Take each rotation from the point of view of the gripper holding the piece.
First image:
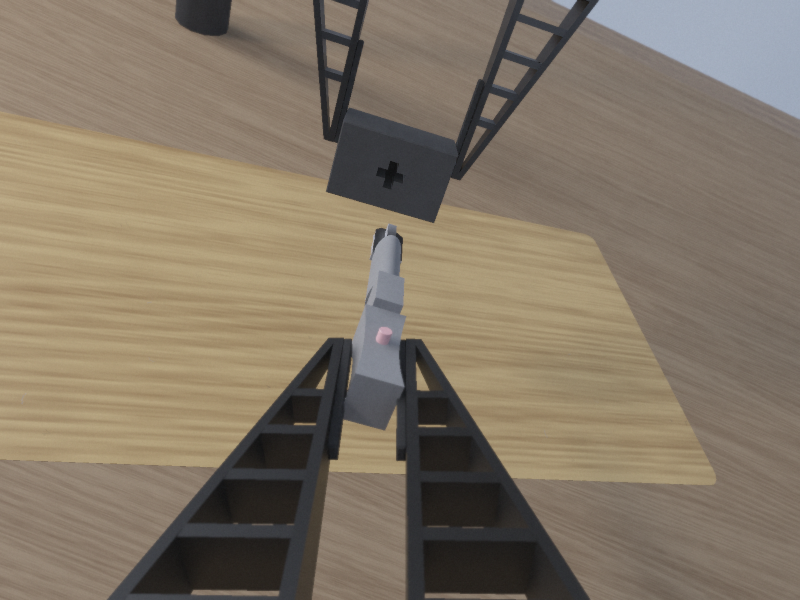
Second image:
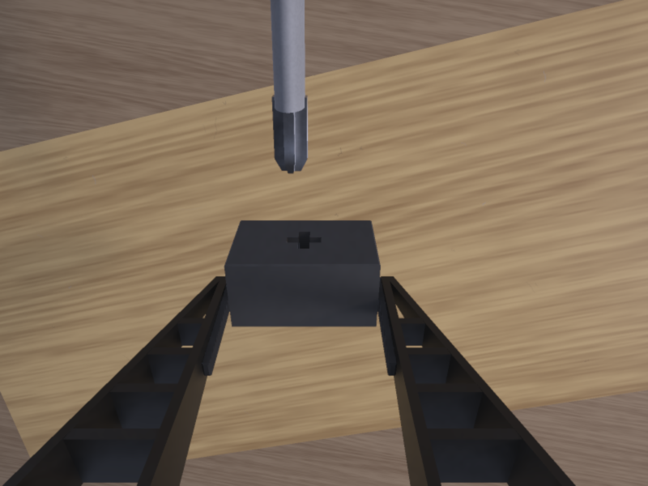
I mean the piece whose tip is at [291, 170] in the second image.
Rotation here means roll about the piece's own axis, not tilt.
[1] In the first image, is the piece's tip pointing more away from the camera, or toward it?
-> Away
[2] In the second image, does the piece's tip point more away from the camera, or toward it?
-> Away
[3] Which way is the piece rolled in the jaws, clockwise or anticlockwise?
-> Clockwise
